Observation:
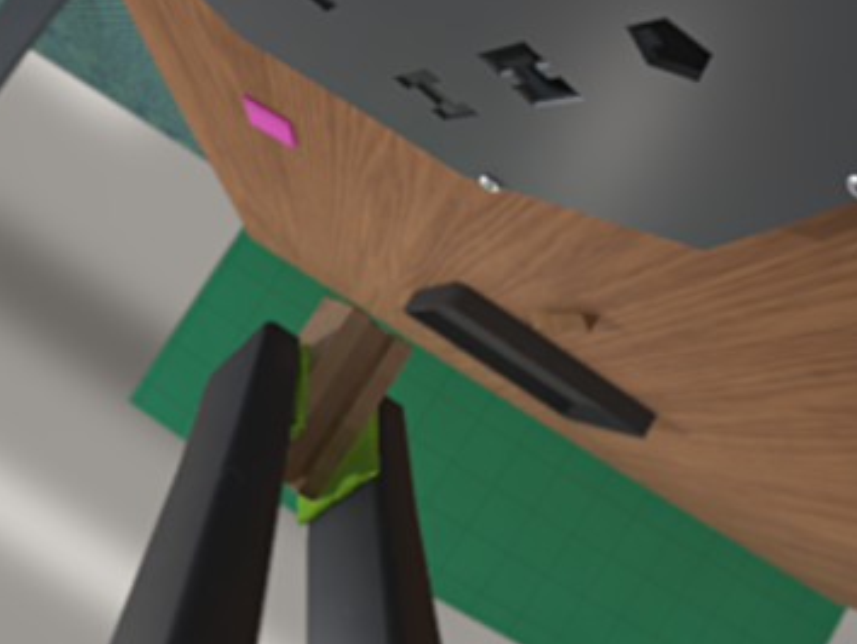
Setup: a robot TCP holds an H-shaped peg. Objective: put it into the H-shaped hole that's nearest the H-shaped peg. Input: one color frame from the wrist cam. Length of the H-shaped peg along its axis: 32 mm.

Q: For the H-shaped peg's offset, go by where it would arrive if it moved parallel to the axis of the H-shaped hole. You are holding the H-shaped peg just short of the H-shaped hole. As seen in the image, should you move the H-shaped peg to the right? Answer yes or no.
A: Yes
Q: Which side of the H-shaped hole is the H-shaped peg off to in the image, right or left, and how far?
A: Left, 1 mm
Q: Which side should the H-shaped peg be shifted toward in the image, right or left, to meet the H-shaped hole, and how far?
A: Right, 1 mm
